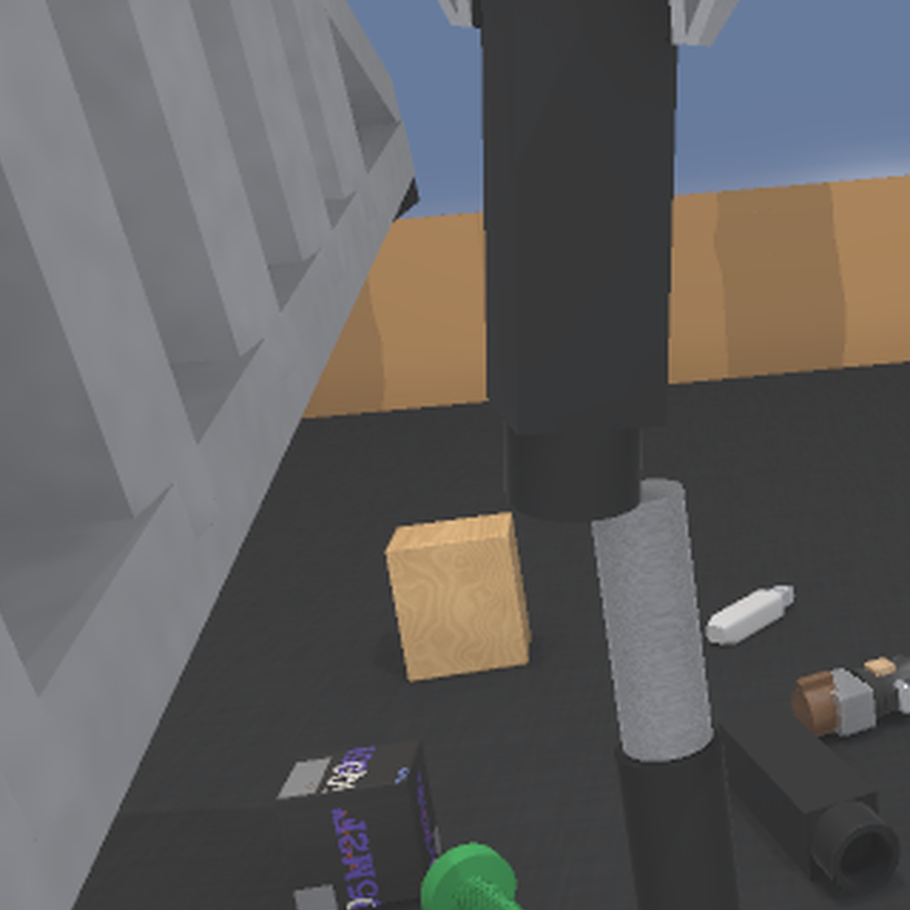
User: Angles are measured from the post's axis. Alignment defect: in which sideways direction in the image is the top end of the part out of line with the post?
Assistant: Right
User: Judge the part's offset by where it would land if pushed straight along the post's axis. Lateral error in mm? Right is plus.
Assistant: -10 mm
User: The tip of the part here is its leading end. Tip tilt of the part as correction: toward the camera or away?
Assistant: As correction, the tip should be tilted 6° toward the camera.
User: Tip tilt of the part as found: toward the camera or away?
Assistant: As found, the tip is tilted 6° away from the camera.
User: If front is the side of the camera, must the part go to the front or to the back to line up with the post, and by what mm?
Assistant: To the back, 7 mm.
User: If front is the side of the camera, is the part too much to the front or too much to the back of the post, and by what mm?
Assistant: Too much to the front, 7 mm.
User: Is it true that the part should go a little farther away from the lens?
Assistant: Yes
